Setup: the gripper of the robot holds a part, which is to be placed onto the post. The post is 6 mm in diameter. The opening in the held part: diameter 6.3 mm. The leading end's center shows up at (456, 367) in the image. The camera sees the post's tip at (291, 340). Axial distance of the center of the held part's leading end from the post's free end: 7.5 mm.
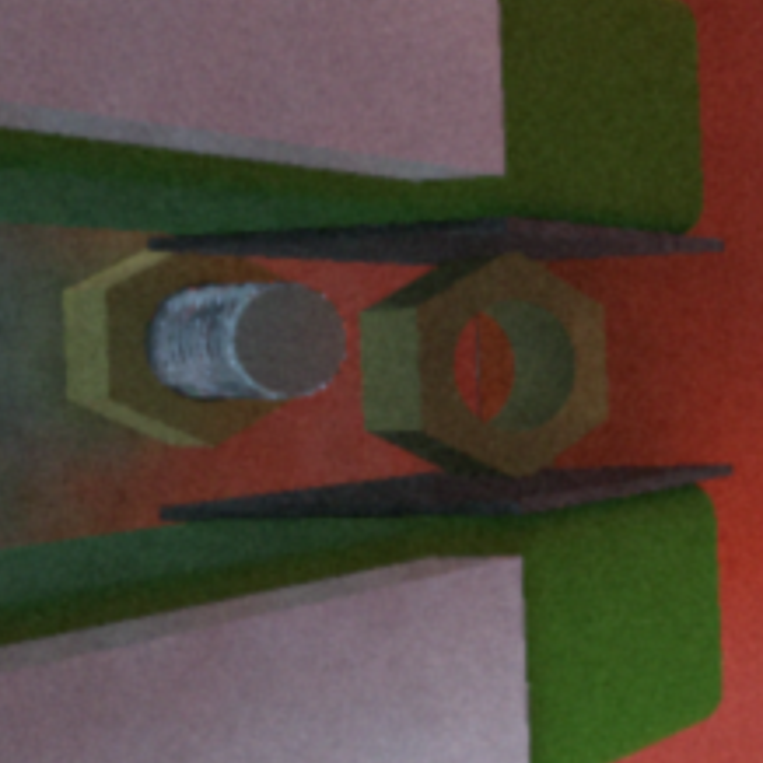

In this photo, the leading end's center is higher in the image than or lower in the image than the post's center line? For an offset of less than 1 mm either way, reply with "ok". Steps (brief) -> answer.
Leading end at (456, 367), post at (291, 340)
Gap along the axis ≈ 7.5 mm
Pushed straight on, it lands at (373, 368)
Its miss has a component of 28.6 px toward the bottom of the picture
Scale that way ≈ 19.67 px/mm
Offset = 28.6 / 19.67 = 1.5 mm
Answer: Lower

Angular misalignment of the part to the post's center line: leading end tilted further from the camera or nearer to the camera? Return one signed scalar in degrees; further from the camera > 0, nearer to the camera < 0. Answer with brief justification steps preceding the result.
Leading end at (456, 367)
10 mm back along its center line: (580, 363)
If it were straight, that would be at (580, 367)
The difference has a component of 0.1 px further from the camera
At about 19.38 px/mm, that's 0.1 / 19.38 = 0.0 mm
Its tail end leans asin(0.0 / 10) = 0° that way
Answer: 0

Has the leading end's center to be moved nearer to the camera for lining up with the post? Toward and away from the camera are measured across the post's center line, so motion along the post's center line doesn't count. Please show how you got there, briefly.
Leading end at (456, 367), post at (291, 340)
Gap along the axis ≈ 7.5 mm
Pushed straight on, it lands at (373, 368)
Its miss has a component of 81.5 px further from the camera
Scale that way ≈ 20.09 px/mm
Offset = 81.5 / 20.09 = 4.1 mm
Answer: Yes
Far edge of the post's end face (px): (350, 340)
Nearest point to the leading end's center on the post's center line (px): (373, 338)
